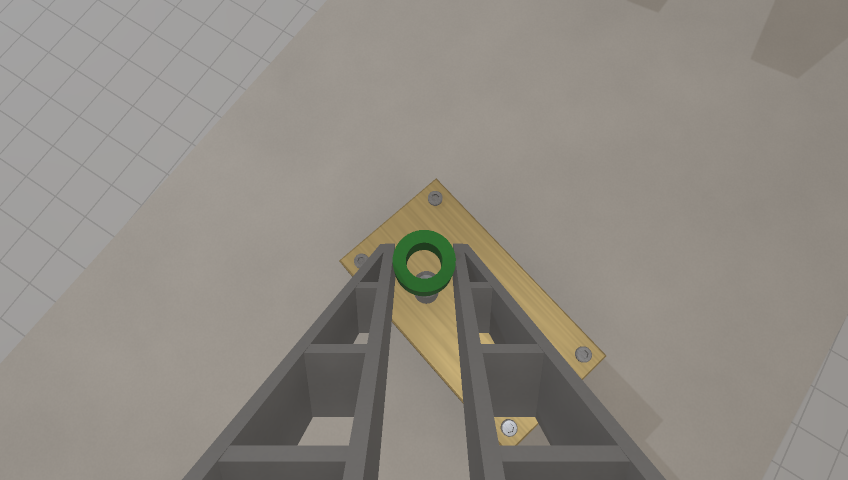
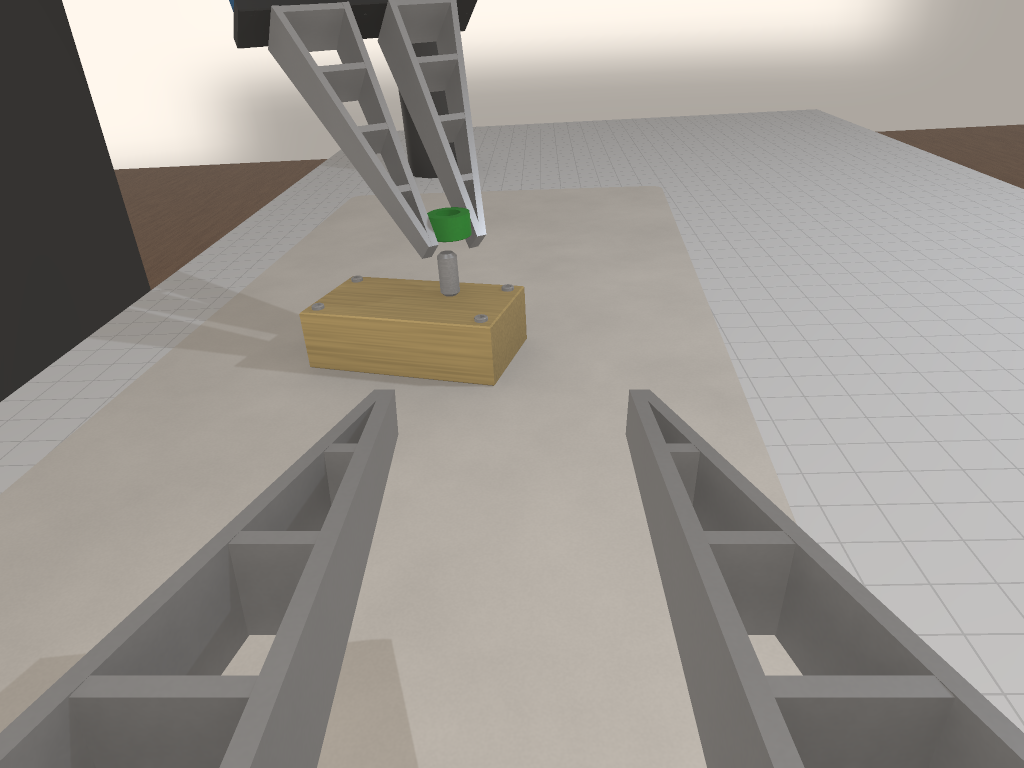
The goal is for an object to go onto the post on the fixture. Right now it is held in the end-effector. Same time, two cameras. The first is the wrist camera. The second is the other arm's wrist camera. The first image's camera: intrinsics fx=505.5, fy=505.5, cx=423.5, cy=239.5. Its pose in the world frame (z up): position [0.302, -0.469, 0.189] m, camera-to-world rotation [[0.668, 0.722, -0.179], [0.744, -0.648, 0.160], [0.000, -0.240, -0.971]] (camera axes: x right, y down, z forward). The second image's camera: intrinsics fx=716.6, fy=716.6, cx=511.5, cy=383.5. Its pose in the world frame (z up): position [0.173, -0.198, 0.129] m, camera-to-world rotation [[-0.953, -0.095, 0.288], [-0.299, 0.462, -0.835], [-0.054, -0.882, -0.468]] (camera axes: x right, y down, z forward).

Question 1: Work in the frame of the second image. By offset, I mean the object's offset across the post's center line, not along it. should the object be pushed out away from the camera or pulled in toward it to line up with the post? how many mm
pushed out away from the camera, 3 mm
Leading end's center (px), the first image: (423, 266)
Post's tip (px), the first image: (426, 283)
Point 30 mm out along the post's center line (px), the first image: (427, 263)
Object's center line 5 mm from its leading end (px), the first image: (424, 263)
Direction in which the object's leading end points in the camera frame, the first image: [-0.01, 0.24, 0.97]
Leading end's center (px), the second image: (450, 236)
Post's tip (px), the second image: (446, 252)
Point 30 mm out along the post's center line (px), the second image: (438, 175)
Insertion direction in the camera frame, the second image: [0.05, 0.88, 0.47]
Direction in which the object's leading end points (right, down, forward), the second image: [0.07, 0.88, 0.47]
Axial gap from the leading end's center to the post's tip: 7 mm
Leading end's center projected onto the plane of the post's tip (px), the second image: (452, 254)
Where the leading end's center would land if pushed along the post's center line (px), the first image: (423, 271)
